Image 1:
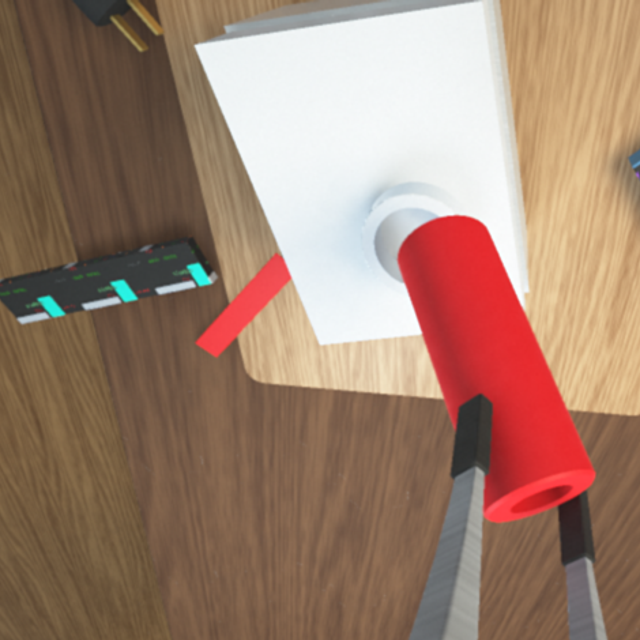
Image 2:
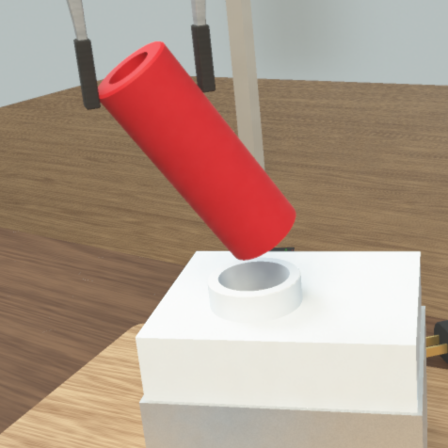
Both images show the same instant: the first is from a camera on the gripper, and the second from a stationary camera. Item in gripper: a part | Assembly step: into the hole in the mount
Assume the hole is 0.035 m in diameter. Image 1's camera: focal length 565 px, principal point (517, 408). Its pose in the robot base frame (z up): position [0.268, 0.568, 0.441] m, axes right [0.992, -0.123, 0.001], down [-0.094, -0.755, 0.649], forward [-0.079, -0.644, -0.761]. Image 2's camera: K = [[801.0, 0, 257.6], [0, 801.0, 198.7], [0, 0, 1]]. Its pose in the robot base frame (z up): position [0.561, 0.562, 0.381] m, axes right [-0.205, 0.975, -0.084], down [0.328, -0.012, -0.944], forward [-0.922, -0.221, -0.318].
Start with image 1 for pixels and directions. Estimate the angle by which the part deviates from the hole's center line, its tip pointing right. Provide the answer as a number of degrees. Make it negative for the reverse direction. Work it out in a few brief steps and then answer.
Tip at (445, 251)
50 mm back along its center line: (490, 368)
If it were straight, that would be at (428, 327)
The difference has a component of 75.1 px right
At about 3.28 px/mm, that's 75.1 / 3.28 = 22.9 mm
Its tail end leans asin(22.9 / 50) = 27° that way, so its tip points left
Answer: -27

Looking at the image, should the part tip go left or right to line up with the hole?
Left

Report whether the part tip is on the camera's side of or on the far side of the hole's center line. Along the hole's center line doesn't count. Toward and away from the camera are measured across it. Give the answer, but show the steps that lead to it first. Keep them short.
Image 1: tip at (445, 251), hole at (417, 249)
Image 2: tip at (263, 231), hole at (253, 275)
Let g be the gap along the axis, d the offset away from image 1's camera, and s the offset to the right in image 1
s ≈ 10.4 mm
In image 1 it looks -2.7 mm out along the axis: 0.45 g + 0.89 d - 0.04 s = -2.7
In image 2 it looks 19.3 mm out along the axis: 0.91 g + 0.27 d - 0.31 s = 19.3
Solving: g = 30.0 mm, d = -17.7 mm
Answer: Camera's side

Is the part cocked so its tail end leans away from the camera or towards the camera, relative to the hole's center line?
Away
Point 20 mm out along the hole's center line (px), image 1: (410, 272)
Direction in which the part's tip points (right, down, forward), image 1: [-0.34, -0.86, 0.38]
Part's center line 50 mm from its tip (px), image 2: (197, 151)
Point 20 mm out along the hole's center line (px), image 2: (250, 237)
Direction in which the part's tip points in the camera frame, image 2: [0.57, 0.70, 0.44]
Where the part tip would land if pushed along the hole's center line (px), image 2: (268, 291)
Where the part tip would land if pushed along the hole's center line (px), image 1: (452, 219)

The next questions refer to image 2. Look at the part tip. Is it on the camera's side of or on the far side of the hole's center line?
Camera's side
